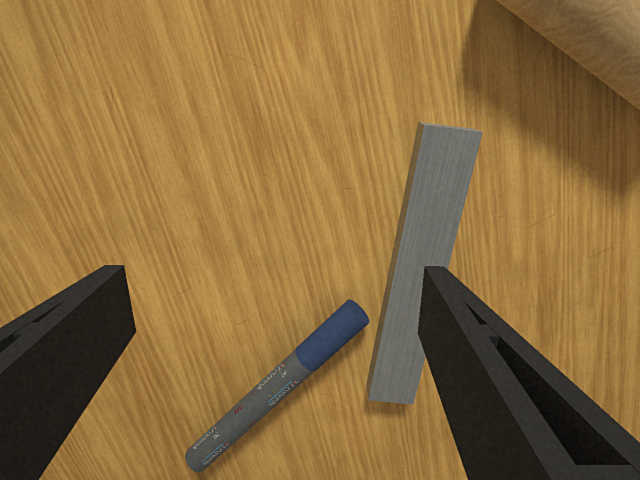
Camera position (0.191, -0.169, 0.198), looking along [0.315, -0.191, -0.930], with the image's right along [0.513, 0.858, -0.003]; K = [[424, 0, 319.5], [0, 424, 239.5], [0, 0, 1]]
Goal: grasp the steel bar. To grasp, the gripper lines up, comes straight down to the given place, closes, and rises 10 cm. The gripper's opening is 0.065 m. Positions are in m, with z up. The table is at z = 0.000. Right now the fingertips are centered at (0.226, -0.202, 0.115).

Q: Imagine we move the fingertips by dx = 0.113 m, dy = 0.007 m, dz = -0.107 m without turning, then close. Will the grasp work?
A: Yes.

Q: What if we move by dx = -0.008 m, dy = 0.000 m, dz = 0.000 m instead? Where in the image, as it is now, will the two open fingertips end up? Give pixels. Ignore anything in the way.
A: (106, 271) and (404, 272)

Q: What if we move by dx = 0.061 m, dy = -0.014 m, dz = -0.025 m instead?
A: (250, 419) and (448, 420)

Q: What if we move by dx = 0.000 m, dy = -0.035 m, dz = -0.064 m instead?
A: (130, 256) and (301, 256)

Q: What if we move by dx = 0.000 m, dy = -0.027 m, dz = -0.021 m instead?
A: (87, 305) and (318, 306)

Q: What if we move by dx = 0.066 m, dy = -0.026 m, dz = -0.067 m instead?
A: (249, 364) and (400, 364)

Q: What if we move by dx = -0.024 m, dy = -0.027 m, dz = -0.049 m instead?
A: (81, 204) and (280, 205)

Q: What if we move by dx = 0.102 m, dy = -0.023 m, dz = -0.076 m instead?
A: (299, 403) and (436, 404)
